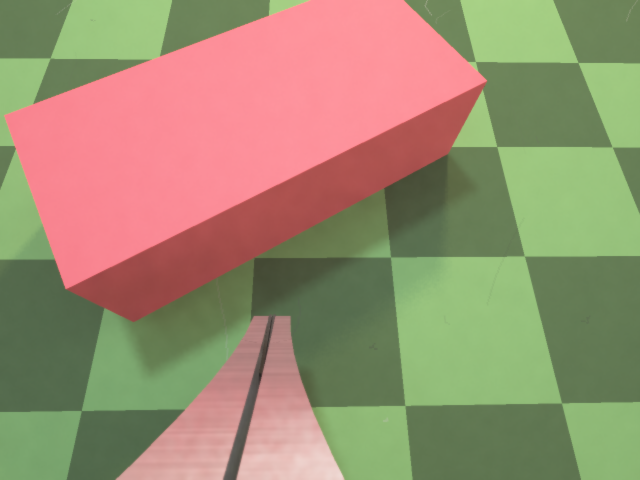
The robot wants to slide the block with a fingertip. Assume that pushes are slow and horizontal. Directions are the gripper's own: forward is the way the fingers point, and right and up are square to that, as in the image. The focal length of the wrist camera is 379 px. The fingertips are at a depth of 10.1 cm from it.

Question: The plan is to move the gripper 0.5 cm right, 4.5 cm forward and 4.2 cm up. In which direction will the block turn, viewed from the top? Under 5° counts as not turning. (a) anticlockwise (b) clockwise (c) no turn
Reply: a

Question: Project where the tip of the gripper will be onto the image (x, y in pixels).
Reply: [297, 147]

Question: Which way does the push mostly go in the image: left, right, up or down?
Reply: up

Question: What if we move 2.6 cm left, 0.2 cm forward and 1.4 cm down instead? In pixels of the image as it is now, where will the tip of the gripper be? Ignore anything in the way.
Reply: [186, 369]

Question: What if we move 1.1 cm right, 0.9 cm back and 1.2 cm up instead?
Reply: [315, 313]
